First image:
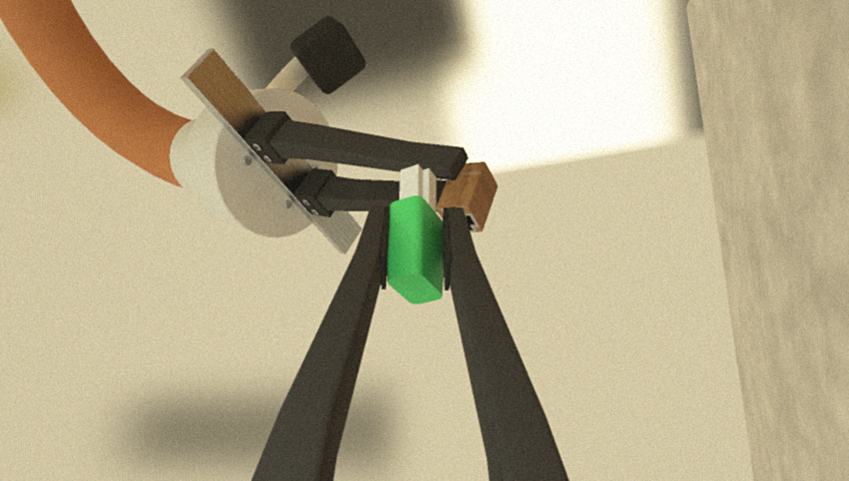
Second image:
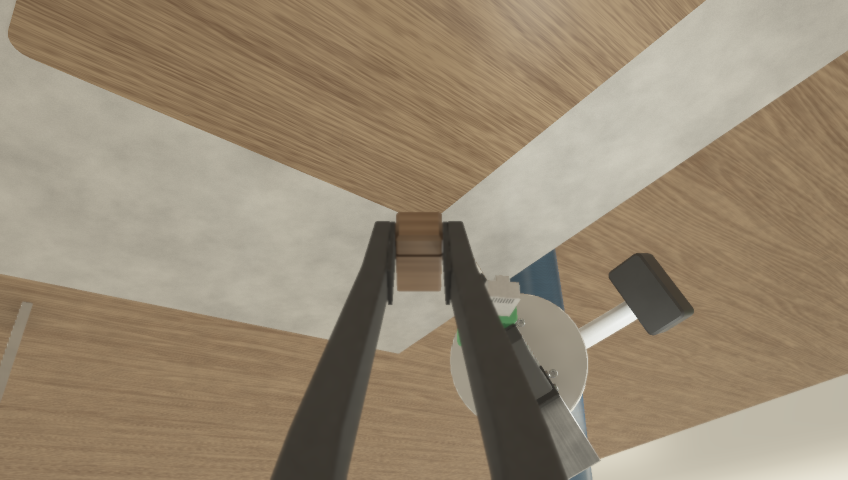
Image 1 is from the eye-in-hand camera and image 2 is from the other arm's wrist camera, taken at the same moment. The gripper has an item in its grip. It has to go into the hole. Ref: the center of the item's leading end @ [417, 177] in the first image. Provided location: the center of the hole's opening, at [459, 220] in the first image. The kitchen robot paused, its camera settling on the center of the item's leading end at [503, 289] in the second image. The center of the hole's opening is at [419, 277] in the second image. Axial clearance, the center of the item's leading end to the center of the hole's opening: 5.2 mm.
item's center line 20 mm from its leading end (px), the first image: [416, 225]
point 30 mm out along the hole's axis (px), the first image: [433, 288]
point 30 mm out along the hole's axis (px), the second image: [419, 333]
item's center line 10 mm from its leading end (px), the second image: [496, 301]
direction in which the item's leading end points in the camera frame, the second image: [0.13, -0.53, -0.84]
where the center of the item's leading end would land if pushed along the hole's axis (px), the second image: [505, 278]
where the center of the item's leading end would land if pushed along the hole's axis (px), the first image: [422, 165]

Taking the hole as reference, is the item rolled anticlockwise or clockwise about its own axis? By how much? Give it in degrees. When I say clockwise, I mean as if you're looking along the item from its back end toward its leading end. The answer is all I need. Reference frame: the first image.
0 deg

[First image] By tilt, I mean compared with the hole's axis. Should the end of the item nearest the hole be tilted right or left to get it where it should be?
right

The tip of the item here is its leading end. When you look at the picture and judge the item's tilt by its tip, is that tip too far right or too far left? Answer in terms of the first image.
The tip is too far left.

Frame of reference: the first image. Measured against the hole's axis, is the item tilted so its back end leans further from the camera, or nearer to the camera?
nearer

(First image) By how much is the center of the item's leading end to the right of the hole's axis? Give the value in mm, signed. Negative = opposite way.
-19

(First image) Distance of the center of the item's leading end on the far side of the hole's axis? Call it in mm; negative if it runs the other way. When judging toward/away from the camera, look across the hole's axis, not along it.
-22

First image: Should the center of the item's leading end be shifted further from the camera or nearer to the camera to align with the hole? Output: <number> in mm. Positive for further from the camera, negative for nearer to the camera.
22
